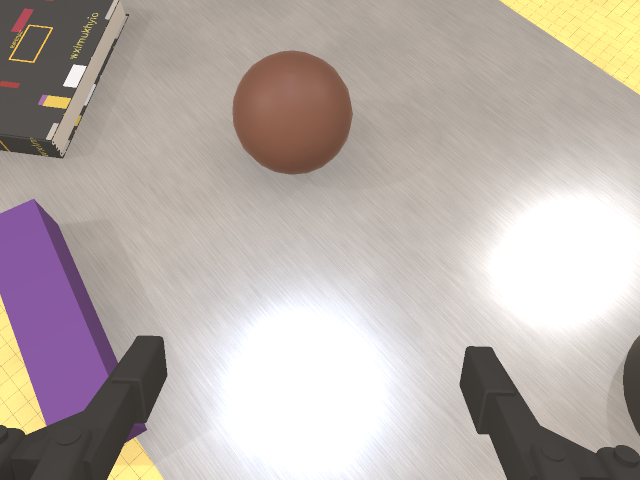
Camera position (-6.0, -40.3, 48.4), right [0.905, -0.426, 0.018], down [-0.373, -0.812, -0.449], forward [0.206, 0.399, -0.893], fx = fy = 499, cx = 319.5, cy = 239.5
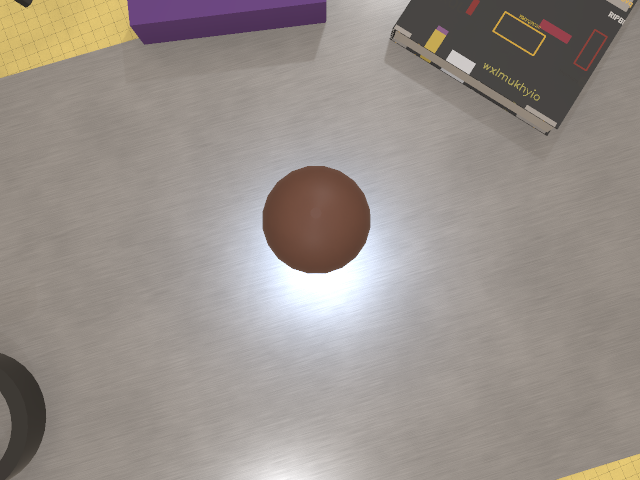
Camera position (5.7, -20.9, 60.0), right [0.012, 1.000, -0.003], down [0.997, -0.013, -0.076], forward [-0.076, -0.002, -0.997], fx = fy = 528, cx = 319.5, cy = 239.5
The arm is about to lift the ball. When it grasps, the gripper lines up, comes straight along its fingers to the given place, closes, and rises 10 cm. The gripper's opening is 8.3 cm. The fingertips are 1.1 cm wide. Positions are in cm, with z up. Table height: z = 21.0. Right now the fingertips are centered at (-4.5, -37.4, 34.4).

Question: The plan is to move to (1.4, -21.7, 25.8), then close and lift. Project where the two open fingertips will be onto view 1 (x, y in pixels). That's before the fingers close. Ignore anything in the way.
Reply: (219, 105) and (361, 110)

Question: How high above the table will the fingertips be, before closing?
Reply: 4.8 cm

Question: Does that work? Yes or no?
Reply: Yes

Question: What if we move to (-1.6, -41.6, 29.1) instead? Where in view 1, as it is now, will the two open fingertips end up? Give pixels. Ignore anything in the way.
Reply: (320, 464) and (555, 471)

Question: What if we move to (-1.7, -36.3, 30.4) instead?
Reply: (259, 322) and (481, 330)

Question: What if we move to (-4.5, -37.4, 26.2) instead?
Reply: (215, 402) and (409, 408)

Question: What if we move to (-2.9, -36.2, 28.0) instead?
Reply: (234, 350) and (436, 356)

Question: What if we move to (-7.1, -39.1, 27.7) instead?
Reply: (159, 469) and (379, 476)

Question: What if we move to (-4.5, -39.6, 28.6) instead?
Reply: (225, 450) and (451, 457)

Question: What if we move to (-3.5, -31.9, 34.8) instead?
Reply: (140, 186) and (398, 195)

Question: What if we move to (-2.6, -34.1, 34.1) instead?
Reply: (194, 239) and (454, 248)
